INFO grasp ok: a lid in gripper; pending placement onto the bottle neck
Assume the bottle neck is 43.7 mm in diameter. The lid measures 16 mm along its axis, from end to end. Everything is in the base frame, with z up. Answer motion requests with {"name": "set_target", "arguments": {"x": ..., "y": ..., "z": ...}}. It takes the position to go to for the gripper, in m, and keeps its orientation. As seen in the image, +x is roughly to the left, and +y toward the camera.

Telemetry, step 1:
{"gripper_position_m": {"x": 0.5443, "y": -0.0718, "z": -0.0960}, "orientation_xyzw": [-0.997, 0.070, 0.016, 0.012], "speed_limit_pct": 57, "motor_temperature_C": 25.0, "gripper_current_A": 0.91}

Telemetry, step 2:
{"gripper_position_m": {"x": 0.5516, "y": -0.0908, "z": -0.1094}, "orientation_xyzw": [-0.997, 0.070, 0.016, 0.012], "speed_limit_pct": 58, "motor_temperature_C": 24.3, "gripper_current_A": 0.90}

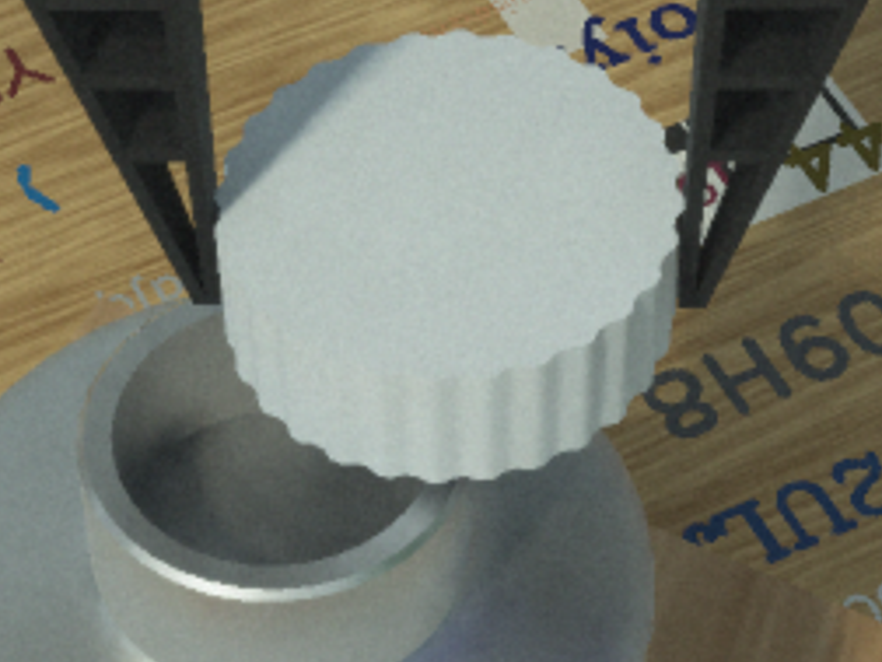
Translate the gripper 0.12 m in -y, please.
{"name": "set_target", "arguments": {"x": 0.5516, "y": -0.2108, "z": -0.1094}}
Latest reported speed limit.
58%
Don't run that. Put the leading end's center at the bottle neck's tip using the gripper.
{"name": "set_target", "arguments": {"x": 0.5721, "y": -0.0769, "z": -0.1114}}
